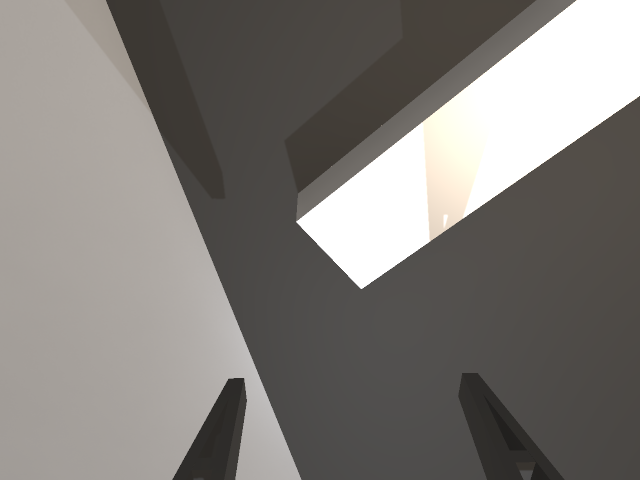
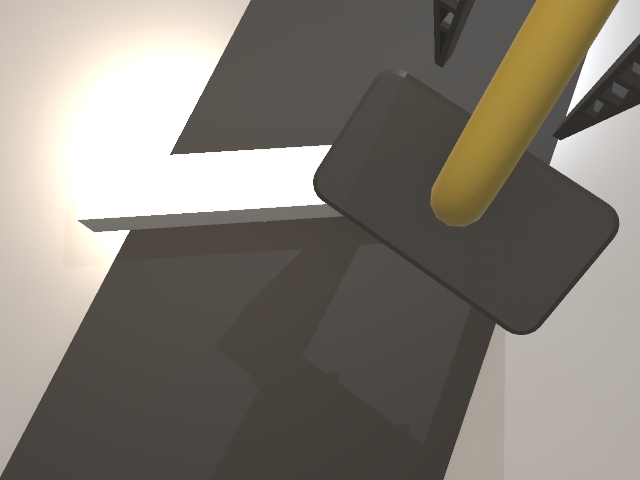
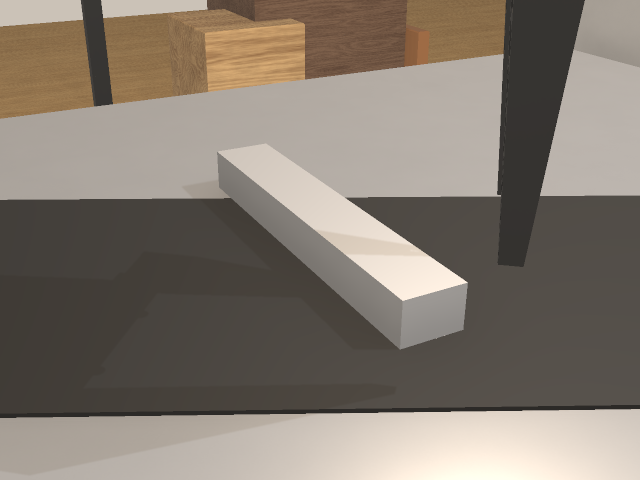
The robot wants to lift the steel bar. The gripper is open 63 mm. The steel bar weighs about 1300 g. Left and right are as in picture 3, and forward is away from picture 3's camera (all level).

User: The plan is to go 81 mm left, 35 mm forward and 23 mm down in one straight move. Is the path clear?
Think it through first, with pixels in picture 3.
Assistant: Path of the gripper's tip: (509, 225) to (307, 237)
Height above the table: 54 mm to 32 mm
Nothing is in the way.
Answer: Yes.
